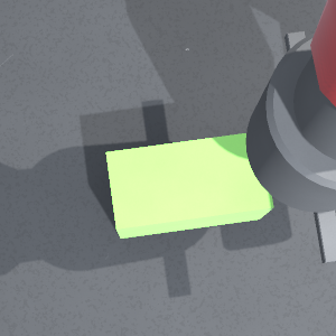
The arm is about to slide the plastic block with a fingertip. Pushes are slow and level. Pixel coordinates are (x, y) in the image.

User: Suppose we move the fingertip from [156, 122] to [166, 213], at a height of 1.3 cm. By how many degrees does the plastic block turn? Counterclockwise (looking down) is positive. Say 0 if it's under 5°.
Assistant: 45

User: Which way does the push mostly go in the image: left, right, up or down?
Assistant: down
